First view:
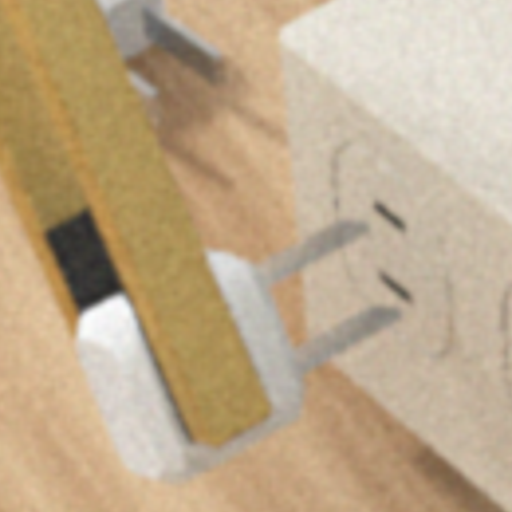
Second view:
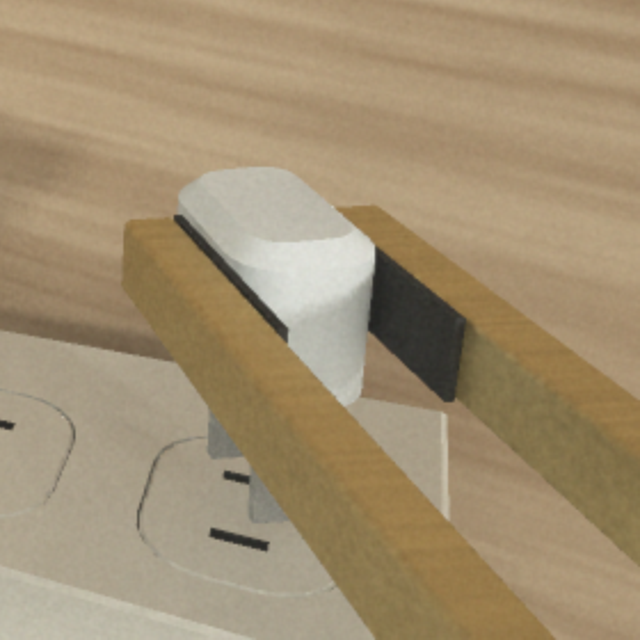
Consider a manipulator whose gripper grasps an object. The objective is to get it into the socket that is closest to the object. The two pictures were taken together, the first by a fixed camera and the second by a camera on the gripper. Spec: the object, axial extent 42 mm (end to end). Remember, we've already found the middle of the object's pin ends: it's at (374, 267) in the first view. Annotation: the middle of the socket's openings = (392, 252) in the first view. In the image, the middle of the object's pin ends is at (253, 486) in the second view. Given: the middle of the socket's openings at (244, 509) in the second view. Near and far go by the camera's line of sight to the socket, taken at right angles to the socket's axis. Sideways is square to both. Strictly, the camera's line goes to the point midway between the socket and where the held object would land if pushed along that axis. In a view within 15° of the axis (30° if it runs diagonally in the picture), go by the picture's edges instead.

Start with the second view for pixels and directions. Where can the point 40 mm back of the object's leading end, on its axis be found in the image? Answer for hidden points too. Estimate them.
(271, 215)

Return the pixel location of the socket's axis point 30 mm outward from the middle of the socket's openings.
(257, 308)

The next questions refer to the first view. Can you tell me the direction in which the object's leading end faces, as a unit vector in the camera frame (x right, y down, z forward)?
[0.78, -0.46, 0.42]

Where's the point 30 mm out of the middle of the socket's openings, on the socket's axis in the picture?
(211, 357)

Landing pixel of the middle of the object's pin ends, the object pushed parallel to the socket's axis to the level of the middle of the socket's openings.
(389, 258)

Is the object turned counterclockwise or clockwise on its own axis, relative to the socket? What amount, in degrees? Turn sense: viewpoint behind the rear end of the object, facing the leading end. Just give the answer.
counterclockwise, 30°

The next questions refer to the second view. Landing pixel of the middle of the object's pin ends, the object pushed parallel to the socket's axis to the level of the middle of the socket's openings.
(252, 503)

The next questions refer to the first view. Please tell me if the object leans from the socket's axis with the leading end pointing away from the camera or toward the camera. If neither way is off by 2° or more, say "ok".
ok

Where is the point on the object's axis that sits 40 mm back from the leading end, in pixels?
(129, 402)

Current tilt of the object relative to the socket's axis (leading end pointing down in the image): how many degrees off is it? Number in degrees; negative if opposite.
1

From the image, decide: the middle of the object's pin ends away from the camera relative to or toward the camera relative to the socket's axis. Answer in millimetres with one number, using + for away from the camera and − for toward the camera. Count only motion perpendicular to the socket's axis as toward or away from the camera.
1.6
